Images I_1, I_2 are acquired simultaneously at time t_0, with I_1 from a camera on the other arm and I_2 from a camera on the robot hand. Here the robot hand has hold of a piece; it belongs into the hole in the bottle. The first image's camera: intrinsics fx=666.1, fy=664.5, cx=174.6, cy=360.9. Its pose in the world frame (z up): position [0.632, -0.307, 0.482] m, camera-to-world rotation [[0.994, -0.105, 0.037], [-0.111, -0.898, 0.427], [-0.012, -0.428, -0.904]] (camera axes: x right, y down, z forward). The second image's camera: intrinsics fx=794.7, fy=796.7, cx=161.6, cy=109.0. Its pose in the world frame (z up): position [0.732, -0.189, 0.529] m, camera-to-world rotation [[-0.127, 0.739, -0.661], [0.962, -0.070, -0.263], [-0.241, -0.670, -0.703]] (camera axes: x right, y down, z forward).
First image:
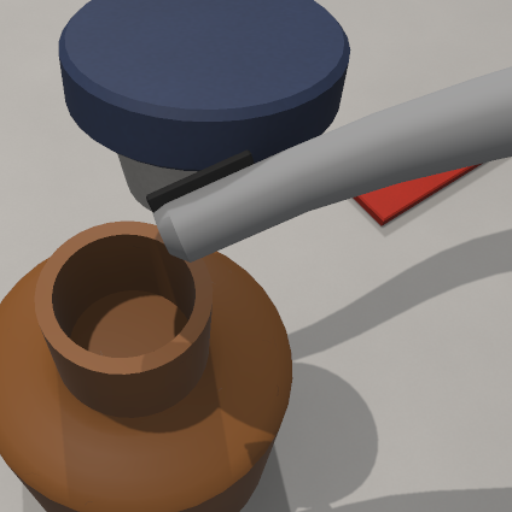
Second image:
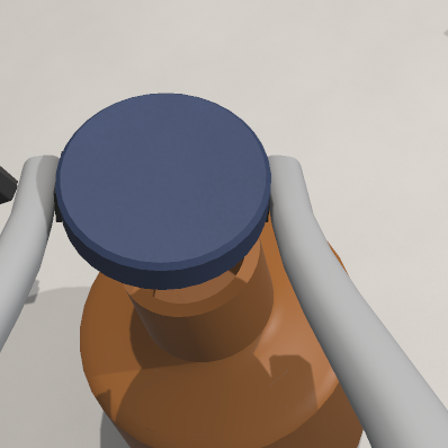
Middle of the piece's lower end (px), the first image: (199, 175)
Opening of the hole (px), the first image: (123, 293)
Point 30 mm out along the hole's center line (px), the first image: (108, 195)
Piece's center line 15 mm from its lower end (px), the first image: (202, 89)
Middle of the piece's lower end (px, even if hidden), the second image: (166, 237)
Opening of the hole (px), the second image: (187, 250)
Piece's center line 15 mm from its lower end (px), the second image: (164, 196)
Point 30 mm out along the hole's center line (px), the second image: (157, 175)
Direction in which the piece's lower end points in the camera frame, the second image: [0.03, 0.64, 0.77]
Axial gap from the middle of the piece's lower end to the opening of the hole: 28.5 mm
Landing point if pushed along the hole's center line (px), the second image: (195, 306)
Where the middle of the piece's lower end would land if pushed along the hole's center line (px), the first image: (196, 271)
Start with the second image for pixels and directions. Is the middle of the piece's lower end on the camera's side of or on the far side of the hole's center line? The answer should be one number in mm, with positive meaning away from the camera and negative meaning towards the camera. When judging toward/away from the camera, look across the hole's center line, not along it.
-15.1
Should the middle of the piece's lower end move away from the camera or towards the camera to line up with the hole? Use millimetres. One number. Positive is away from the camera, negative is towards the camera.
15.1
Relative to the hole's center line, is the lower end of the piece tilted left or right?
Left
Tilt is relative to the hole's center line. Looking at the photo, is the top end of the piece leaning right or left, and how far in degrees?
Right, 10°
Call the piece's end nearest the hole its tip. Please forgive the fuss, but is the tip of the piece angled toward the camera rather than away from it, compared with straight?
No
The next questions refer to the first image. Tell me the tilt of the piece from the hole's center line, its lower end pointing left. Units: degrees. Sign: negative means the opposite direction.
1
